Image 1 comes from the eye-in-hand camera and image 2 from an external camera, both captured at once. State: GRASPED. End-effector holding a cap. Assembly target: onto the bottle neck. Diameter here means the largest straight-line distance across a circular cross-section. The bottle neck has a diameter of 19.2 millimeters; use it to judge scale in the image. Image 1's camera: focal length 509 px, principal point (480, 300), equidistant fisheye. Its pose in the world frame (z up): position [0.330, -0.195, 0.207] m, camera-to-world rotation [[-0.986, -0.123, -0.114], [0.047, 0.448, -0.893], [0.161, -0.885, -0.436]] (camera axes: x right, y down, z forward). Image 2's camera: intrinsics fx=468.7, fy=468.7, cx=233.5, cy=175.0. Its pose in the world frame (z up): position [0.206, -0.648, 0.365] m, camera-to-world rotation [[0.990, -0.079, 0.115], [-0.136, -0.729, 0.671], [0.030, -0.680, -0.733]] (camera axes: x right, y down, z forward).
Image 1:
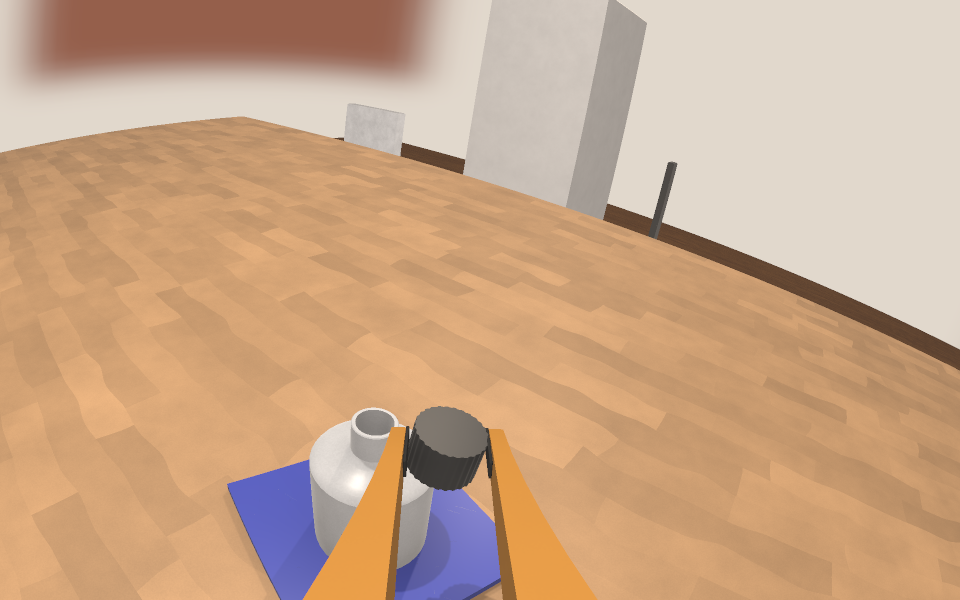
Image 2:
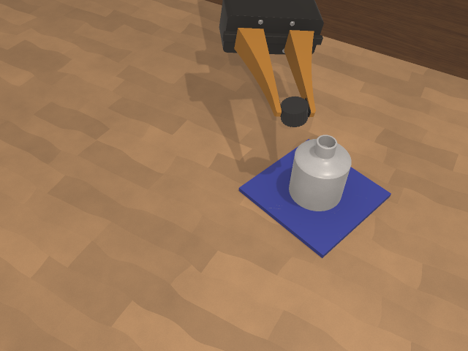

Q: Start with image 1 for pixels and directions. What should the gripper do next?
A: Tilt the cap's top 7° left, pivoting on its bottom. Move the cap 25.6 mm left and 26.7 mm to the far side. Then slide it straight on.
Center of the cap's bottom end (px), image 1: (440, 463)
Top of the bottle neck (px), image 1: (375, 422)
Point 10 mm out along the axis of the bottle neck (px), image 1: (376, 402)
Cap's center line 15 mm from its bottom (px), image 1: (451, 432)
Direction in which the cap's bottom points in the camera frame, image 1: [-0.29, 0.86, 0.41]
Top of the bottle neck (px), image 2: (326, 141)
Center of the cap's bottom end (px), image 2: (294, 118)
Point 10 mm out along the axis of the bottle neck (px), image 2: (328, 133)
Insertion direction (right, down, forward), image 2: [-0.03, 0.68, 0.73]
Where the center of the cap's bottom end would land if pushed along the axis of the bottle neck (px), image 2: (293, 124)
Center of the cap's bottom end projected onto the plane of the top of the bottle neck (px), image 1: (438, 478)
